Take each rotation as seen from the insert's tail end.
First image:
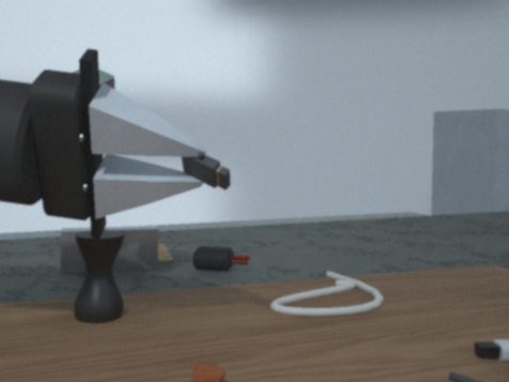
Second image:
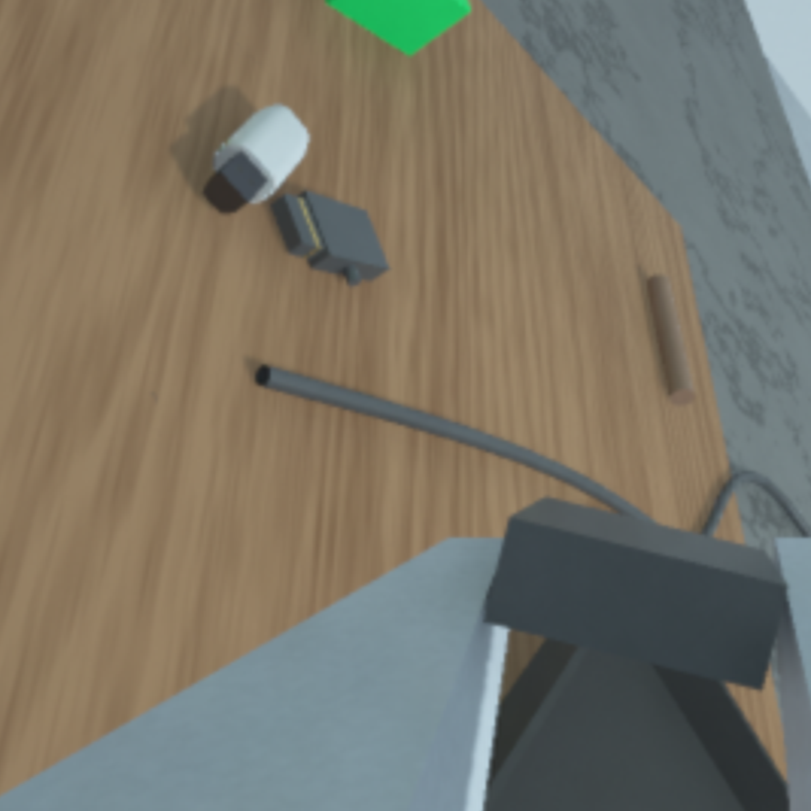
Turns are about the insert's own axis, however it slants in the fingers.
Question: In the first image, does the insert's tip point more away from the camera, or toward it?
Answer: Toward

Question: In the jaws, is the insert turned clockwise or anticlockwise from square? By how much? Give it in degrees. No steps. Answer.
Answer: Clockwise, 14°
